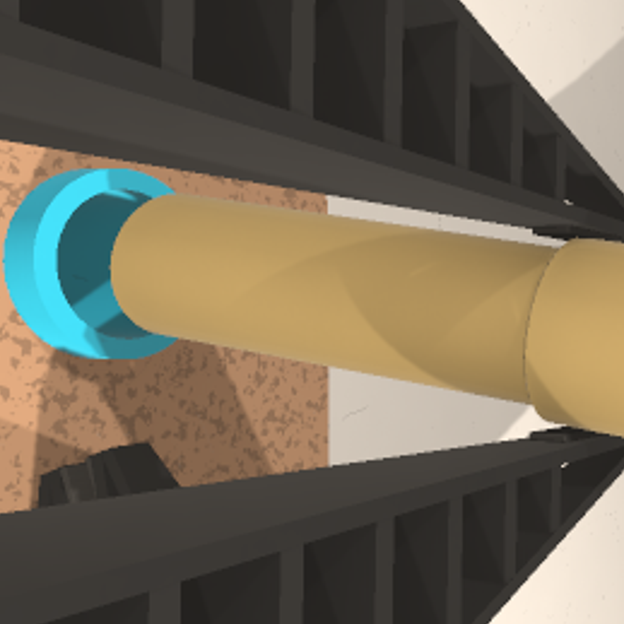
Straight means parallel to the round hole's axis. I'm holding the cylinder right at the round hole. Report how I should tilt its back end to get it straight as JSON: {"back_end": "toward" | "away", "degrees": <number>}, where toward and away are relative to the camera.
{"back_end": "away", "degrees": 2}

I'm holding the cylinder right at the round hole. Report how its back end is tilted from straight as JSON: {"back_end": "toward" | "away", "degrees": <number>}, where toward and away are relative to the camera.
{"back_end": "toward", "degrees": 2}

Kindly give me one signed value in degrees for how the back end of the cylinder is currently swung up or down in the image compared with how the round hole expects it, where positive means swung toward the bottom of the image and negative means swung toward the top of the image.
+7°
